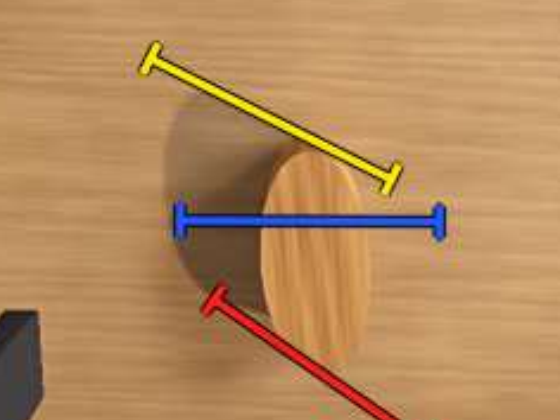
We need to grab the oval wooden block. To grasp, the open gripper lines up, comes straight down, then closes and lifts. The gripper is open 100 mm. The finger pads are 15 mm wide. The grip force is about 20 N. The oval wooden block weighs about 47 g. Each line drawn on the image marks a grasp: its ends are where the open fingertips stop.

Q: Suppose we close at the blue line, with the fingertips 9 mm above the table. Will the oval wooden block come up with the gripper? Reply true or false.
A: true
